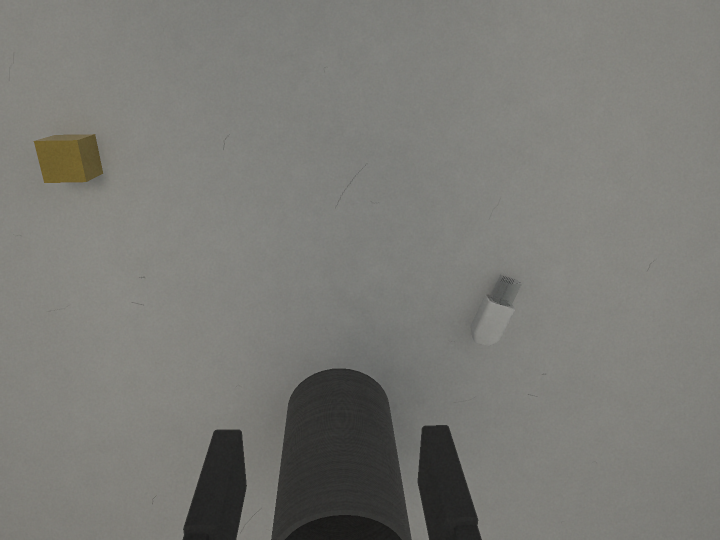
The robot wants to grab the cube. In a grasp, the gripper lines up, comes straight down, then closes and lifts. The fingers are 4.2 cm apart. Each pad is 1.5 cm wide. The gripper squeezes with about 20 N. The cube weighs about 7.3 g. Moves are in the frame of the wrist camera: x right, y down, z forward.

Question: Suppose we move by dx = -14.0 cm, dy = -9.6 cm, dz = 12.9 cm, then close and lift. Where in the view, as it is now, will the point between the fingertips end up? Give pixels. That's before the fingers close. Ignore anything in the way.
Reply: (63, 167)

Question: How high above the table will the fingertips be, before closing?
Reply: 1.4 cm

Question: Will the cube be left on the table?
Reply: No.
